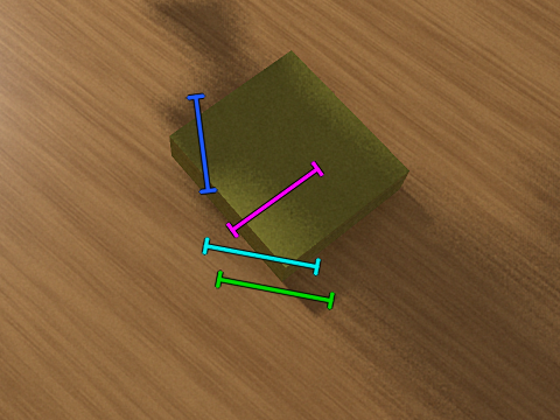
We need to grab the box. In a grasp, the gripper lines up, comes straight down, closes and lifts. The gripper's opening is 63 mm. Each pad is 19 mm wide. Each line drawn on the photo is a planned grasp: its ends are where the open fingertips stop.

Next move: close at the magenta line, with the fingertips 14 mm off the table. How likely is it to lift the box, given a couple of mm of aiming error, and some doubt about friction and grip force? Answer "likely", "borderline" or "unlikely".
unlikely
